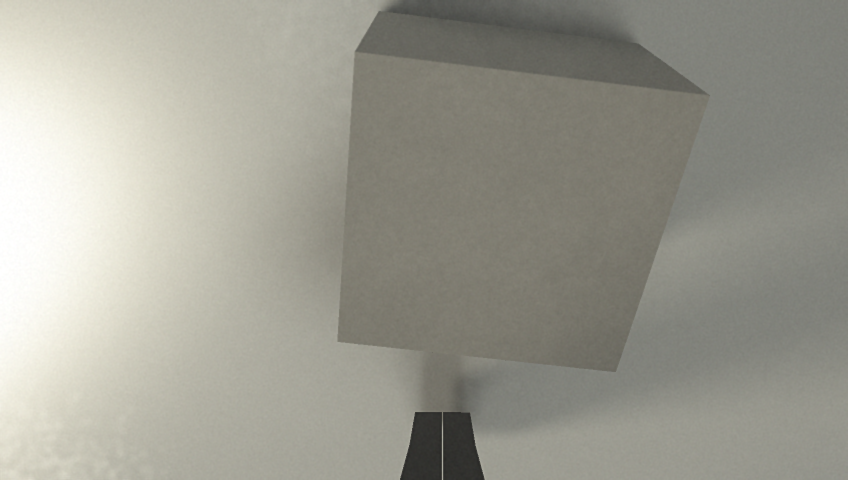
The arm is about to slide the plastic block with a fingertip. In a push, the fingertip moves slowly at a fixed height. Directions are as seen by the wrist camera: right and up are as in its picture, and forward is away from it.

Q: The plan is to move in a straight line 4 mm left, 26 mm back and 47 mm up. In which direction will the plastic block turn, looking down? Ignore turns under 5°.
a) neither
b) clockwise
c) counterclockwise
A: b

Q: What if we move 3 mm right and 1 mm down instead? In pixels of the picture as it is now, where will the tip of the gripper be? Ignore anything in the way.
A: (457, 441)

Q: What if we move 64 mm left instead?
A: (119, 437)
